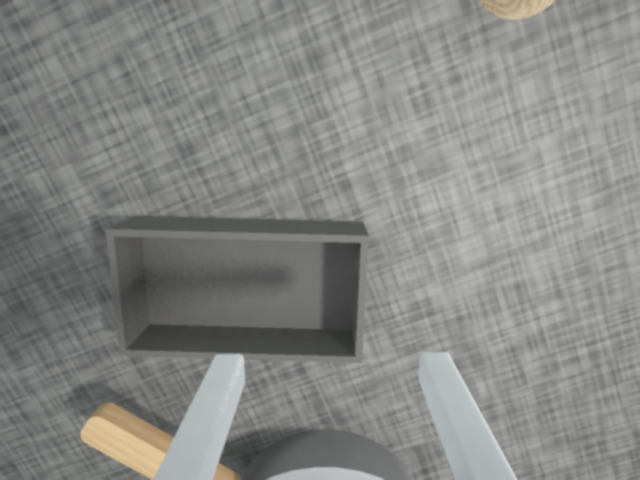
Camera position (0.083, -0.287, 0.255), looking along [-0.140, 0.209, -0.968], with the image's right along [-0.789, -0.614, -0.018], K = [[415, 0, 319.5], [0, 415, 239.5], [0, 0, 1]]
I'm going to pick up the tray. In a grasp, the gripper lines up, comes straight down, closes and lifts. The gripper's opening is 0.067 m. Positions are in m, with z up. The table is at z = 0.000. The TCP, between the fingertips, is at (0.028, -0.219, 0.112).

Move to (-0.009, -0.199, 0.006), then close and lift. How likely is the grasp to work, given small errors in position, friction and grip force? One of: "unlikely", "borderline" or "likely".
unlikely

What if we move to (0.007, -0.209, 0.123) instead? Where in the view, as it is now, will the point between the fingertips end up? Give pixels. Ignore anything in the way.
(358, 432)

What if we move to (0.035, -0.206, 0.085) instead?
(300, 344)

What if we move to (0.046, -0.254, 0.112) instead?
(351, 271)

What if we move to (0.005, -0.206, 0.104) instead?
(354, 407)
